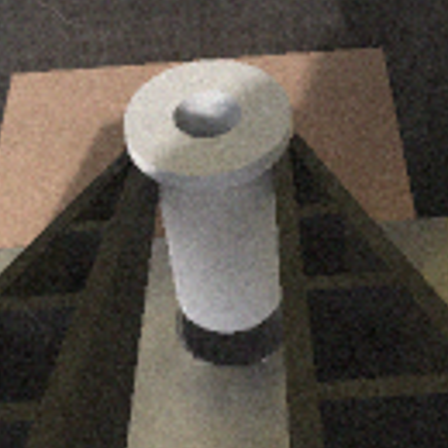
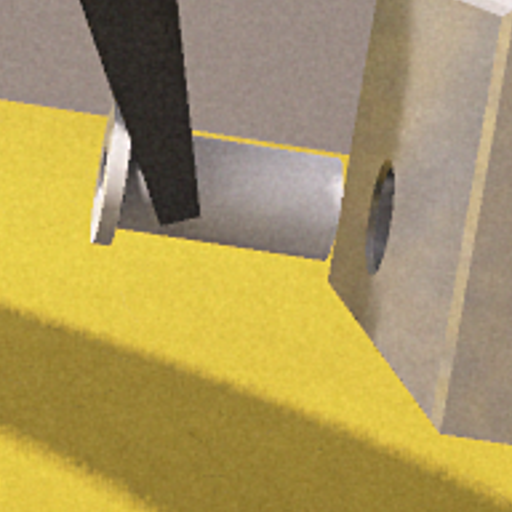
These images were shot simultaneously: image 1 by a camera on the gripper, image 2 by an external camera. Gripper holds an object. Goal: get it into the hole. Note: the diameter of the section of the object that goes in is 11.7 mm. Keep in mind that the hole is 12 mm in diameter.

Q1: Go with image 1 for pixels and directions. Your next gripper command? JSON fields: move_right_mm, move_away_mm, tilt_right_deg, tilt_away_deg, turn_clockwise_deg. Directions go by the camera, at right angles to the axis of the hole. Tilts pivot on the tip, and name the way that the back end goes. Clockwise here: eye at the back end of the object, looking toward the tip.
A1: {"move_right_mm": 0.0, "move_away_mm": 0.0, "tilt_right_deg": 0, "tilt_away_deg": 0, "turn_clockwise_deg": 0}
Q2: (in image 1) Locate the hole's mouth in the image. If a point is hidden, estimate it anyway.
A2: [233, 318]
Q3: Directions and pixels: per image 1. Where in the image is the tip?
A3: [230, 287]
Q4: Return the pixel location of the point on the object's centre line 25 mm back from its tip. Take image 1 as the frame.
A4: [208, 123]
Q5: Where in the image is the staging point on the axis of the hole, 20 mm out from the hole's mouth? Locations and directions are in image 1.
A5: [218, 198]
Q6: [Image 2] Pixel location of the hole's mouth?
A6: [379, 217]
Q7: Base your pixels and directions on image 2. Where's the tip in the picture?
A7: [331, 209]
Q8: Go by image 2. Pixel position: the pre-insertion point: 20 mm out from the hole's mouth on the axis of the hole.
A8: [205, 189]
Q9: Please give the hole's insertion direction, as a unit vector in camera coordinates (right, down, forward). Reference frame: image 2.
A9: [0.99, 0.16, 0.06]
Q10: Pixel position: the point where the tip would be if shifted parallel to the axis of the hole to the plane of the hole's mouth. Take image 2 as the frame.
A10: [379, 217]
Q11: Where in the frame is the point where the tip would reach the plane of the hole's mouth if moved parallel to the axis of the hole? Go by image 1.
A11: [234, 318]
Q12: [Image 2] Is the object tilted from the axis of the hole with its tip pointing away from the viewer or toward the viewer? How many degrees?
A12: 0°
